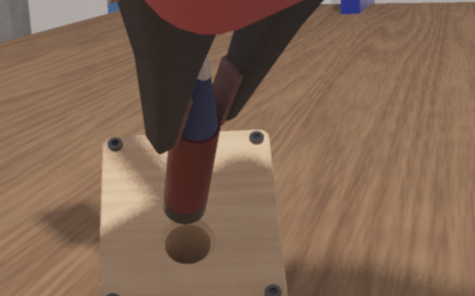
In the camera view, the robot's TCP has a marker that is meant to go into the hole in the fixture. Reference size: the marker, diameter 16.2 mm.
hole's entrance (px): [187, 241]
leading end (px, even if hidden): [184, 206]
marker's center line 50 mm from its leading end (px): [195, 127]
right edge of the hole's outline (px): [210, 239]
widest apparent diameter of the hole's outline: 46 px
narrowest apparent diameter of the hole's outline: 39 px
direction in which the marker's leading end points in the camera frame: [-0.11, 0.53, 0.84]
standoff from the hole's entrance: 21.2 mm
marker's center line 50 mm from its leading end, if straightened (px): [178, 121]
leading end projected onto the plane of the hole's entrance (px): [186, 236]
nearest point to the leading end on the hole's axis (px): [185, 212]
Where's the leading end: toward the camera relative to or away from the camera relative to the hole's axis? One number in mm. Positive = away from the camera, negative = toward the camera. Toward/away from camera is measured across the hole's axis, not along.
+2.3
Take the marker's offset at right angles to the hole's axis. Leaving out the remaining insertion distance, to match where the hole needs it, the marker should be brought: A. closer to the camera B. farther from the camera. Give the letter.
A
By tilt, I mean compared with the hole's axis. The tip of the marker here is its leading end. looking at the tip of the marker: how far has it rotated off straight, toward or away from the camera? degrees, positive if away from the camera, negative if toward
+3.4°
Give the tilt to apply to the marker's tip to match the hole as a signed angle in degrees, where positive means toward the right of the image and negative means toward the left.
+6.1°
